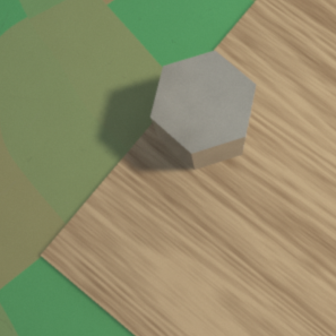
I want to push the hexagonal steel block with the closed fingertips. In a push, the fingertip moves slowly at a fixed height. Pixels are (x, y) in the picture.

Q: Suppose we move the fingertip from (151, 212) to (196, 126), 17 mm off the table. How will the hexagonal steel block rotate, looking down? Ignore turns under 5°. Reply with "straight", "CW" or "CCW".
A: straight
